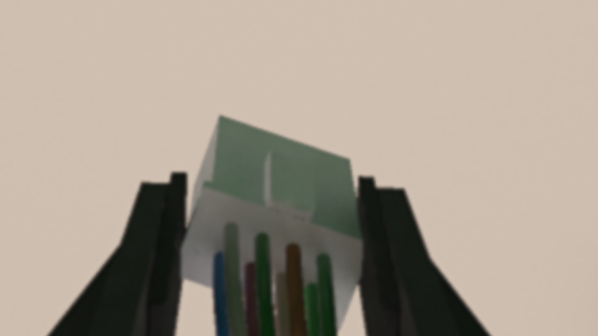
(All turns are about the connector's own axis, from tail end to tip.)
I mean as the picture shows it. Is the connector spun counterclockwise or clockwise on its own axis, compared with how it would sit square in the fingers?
clockwise
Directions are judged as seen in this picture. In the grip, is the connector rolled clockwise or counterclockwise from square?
clockwise
